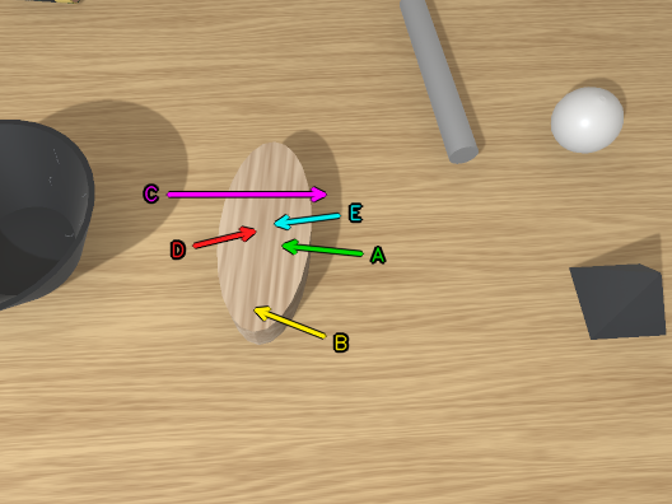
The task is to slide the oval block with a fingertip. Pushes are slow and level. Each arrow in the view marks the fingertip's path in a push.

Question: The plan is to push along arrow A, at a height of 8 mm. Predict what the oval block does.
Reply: It slides along with almost no turn.
